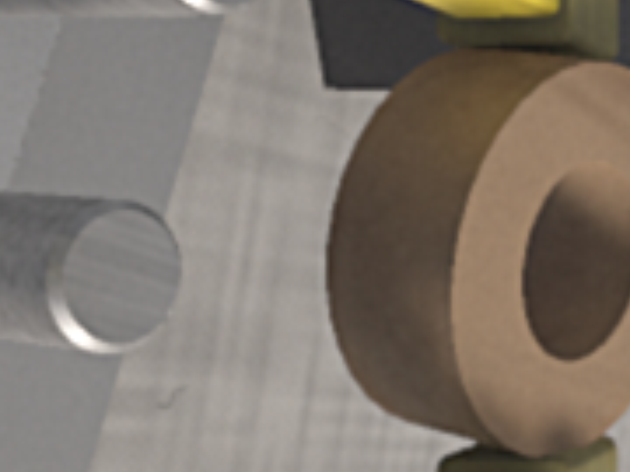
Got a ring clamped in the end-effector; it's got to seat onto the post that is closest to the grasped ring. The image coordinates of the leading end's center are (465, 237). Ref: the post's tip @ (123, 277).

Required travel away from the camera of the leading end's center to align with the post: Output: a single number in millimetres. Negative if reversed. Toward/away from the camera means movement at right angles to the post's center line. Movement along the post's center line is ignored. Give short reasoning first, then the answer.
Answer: Leading end at (465, 237), post at (123, 277)
Gap along the axis ≈ 45.0 mm
Pushed straight on, it lands at (123, 211)
Its miss has a component of 7.6 px toward the camera
Scale that way ≈ 8.35 px/mm
Offset = 7.6 / 8.35 = 0.9 mm
Answer: +0.9

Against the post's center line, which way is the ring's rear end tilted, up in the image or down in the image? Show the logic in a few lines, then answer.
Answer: Leading end at (465, 237)
10 mm back along its center line: (556, 255)
If it were straight, that would be at (556, 245)
The difference has a component of 10.7 px down in the image
At about 11.53 px/mm, that's 10.7 / 11.53 = 0.9 mm
Its rear end leans asin(0.9 / 10) = 5° that way, so its leading end points up in the image
Answer: Down

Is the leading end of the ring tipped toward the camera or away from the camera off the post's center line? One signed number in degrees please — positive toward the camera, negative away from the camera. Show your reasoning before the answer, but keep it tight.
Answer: If it were straight, the ring would be seen about 50° from end-on
It's seen about 51° from end-on
Its rear end leans 51 - 50 = 1° away from the camera, so its leading end points toward the camera
Answer: +1
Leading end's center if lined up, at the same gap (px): (464, 314)
